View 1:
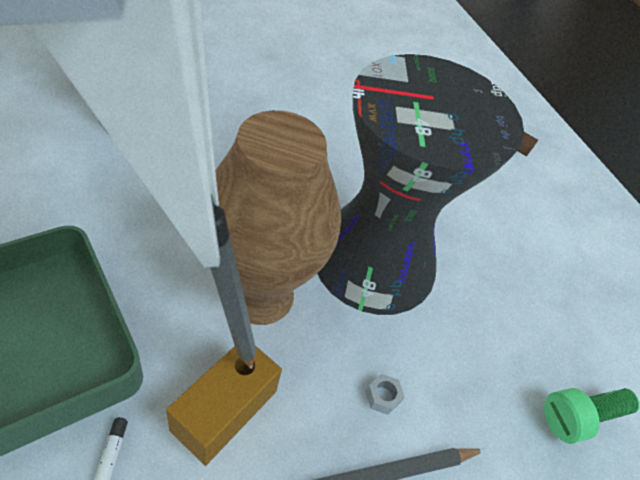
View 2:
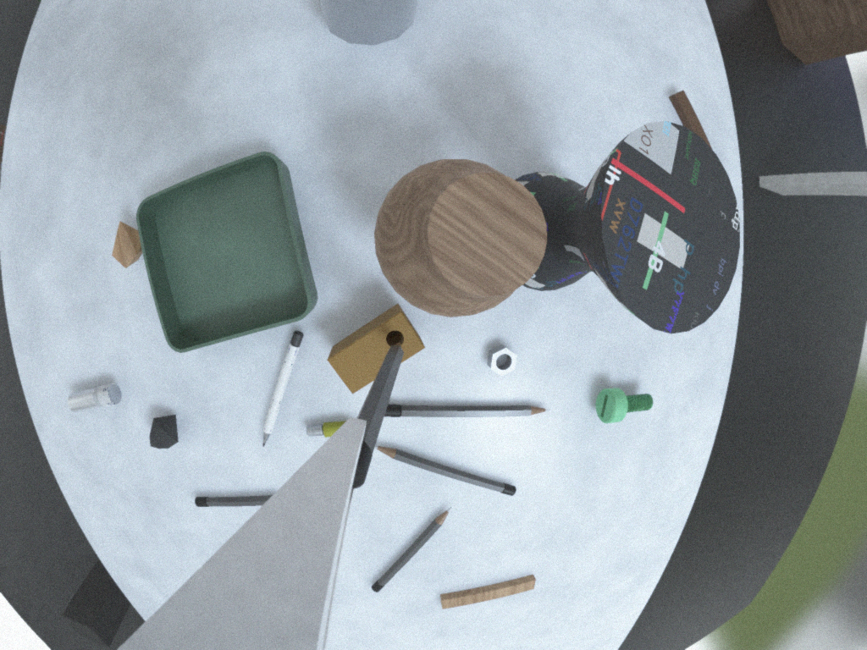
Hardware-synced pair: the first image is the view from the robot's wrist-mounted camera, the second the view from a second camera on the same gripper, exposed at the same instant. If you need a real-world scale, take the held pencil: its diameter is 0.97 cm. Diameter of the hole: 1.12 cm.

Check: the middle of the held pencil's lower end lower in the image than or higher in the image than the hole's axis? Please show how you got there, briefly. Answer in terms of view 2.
Leading end at [399, 343], hole at [395, 339]
Gap along the axis ≈ 1.4 mm
Pushed straight in, it lands at [399, 342]
Its miss has a component of 3.6 px down in the image
Scale that way ≈ 1.55 px/mm
Offset = 3.6 / 1.55 = 2.3 mm
=> lower
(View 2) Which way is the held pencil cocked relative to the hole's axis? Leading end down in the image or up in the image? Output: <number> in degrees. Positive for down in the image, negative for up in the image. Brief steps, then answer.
Leading end at [399, 343]
50 mm back along its center line: [388, 370]
If it were straight, that would be at [405, 369]
The difference has a component of 1.2 px down in the image
At about 1.92 px/mm, that's 1.2 / 1.92 = 0.6 mm
Its back end leans asin(0.6 / 50) = 1° that way, so its leading end points up in the image
=> -1
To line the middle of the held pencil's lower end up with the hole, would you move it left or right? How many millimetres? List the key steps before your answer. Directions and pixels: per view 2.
Leading end at [399, 343], hole at [395, 339]
Gap along the axis ≈ 1.4 mm
Pushed straight in, it lands at [399, 342]
Its miss has a component of 4.1 px right
Scale that way ≈ 1.6 px/mm
Offset = 4.1 / 1.6 = 2.6 mm
=> 2.6 mm left
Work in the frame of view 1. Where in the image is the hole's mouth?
[245, 365]
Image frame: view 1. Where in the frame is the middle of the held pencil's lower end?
[250, 367]
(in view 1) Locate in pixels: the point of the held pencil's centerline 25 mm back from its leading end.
[246, 349]
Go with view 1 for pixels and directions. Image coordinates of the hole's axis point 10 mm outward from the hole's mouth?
[246, 357]
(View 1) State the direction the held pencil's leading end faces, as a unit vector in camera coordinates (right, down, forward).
[-0.01, 0.56, 0.83]
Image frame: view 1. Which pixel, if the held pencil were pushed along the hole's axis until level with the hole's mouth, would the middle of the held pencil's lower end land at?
[250, 368]
